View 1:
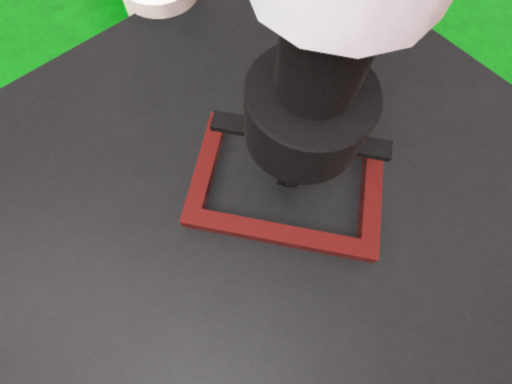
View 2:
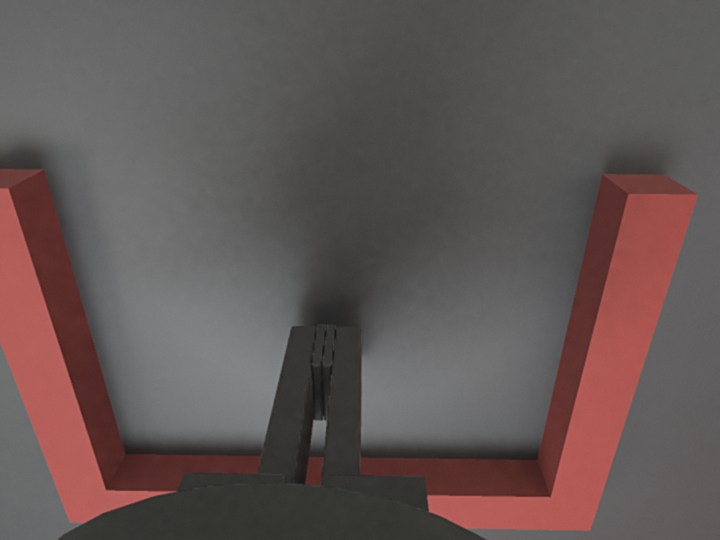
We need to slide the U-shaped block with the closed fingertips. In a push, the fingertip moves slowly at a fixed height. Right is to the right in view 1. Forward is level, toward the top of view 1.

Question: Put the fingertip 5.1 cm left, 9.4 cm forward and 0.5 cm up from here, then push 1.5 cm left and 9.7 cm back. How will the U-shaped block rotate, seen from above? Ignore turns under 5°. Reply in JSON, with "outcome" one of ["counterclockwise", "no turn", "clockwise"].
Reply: {"outcome": "counterclockwise"}
